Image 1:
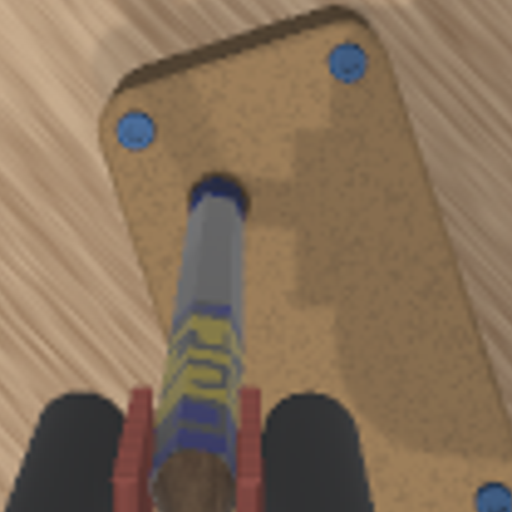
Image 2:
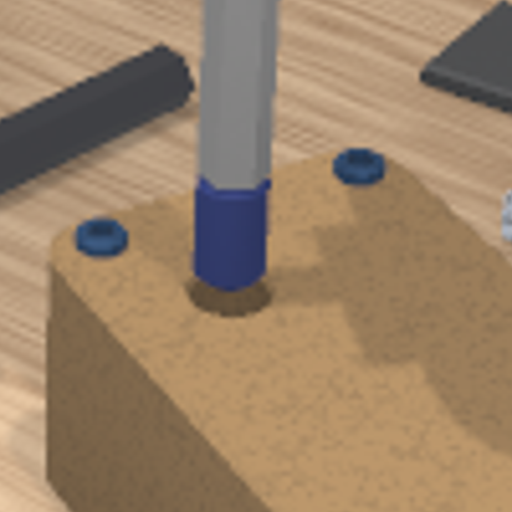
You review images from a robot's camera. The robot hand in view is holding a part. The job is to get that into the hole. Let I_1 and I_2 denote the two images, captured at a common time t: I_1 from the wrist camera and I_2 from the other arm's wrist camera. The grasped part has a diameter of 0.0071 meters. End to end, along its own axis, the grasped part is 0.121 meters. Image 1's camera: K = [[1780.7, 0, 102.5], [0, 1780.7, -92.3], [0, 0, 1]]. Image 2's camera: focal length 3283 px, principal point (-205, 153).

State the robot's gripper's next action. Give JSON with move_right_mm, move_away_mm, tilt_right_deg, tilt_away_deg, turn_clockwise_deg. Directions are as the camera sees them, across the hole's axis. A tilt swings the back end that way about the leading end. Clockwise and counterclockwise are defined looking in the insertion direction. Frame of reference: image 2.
{"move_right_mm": 0.2, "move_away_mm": -0.2, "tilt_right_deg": 0, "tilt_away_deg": 0, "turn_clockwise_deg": 0}
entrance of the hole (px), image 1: (218, 202)
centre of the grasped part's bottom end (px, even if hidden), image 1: (217, 202)
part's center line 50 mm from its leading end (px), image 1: (210, 292)
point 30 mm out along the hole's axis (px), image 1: (215, 250)
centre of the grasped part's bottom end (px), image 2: (228, 276)
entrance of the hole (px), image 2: (230, 290)
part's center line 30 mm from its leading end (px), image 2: (241, 10)
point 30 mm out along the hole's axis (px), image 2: (242, 26)
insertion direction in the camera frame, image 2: [0.03, 0.84, 0.54]
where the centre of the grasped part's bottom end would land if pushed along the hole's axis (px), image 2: (228, 289)
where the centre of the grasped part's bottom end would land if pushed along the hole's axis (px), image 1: (217, 200)
